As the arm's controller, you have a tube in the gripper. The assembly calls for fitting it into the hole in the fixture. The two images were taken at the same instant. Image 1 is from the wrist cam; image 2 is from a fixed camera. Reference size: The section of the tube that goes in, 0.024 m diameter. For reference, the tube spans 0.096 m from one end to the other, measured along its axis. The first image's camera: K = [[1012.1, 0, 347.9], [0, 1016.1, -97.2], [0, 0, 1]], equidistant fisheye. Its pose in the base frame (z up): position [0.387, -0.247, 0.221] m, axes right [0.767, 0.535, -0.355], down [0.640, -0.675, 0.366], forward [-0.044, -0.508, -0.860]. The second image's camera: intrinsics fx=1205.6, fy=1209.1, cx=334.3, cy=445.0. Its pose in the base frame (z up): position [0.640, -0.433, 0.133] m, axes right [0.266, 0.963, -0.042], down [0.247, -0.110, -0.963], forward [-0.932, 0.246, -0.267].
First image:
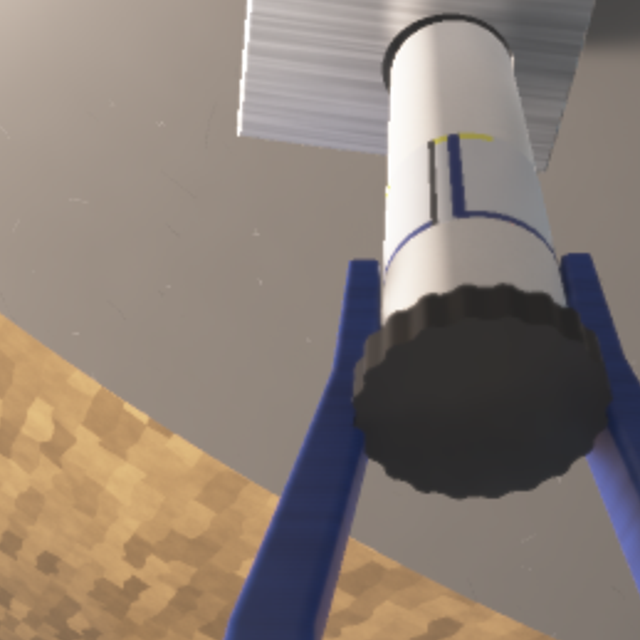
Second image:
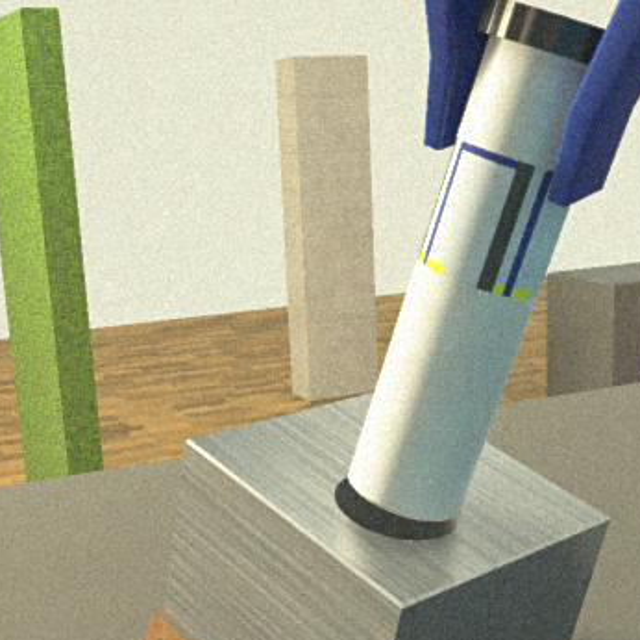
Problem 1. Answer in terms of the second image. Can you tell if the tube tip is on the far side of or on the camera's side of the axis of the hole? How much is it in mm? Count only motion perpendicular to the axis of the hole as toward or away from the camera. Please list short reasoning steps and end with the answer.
The second image: tip at (403, 496), hole at (397, 504)
The first image: tip at (452, 75), hole at (448, 70)
Let g be the gap along the axis, d the offset away from the second image's camera, and s the offset to the right in the second image
s ≈ 0.8 mm
In the second image it looks 1.8 mm out along the axis: 0.86 g + 0.5 d = 1.8
In the first image it looks 1.0 mm out along the axis: 0.57 g - 0.74 d - 0.37 s = 1.0
Solving: g = 2.1 mm, d = -0.1 mm
So: camera's side, 0.1 mm
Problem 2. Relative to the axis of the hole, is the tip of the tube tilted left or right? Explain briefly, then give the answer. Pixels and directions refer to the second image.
Tip at (403, 496)
50 mm back along its center line: (482, 264)
If it were straight, that would be at (455, 267)
The difference has a component of 25.9 px right
At about 5.32 px/mm, that's 25.9 / 5.32 = 4.9 mm
Its rear end leans asin(4.9 / 50) = 6° that way, so its tip points left
So: left
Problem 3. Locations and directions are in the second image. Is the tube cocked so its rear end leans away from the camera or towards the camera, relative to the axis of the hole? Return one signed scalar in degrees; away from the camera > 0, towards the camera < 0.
9
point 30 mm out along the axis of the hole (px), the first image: (452, 167)
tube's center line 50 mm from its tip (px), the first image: (464, 209)
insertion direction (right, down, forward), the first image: [0.06, -0.43, 0.90]
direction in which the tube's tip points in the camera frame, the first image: [0.05, -0.25, 0.97]
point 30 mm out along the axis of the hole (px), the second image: (427, 373)
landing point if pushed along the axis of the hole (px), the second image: (401, 505)
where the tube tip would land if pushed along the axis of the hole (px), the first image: (451, 69)
